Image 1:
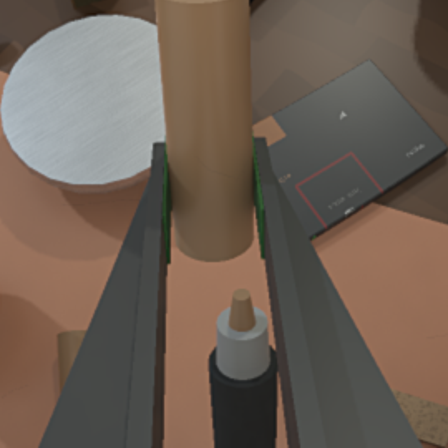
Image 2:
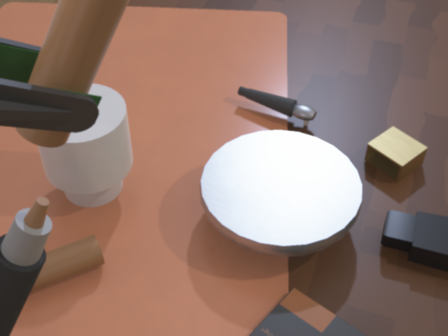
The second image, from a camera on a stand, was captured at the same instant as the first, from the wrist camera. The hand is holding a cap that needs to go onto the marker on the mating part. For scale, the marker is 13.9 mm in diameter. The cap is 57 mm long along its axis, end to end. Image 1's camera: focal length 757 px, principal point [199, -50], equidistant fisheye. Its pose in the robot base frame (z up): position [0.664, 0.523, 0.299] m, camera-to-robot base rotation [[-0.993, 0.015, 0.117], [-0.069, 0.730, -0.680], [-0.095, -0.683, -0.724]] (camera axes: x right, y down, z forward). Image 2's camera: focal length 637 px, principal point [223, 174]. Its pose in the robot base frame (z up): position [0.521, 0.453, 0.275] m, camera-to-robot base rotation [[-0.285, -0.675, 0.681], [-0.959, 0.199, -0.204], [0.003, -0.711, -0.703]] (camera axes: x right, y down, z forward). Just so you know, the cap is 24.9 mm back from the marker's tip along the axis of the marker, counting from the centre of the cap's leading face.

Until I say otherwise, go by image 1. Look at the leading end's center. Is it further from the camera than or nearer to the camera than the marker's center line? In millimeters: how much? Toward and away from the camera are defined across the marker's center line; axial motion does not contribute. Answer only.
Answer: 7.4 mm nearer

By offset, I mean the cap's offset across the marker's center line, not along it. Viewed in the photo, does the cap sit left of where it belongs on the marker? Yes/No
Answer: Yes

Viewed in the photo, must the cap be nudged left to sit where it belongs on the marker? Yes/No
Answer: No
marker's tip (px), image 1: [241, 294]
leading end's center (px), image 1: [214, 237]
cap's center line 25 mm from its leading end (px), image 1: [209, 139]
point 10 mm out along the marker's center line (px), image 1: [240, 264]
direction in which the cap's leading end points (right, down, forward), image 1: [0.05, 0.95, 0.31]
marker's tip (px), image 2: [43, 201]
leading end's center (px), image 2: [41, 129]
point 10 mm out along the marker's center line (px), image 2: [52, 179]
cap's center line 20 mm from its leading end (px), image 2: [62, 77]
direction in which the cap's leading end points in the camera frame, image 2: [-0.46, 0.72, 0.52]
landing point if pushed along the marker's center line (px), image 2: [17, 187]
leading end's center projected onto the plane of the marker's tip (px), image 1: [218, 317]

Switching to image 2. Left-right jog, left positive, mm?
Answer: -9.0 mm

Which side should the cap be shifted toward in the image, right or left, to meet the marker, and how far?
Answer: Right, 9.0 mm
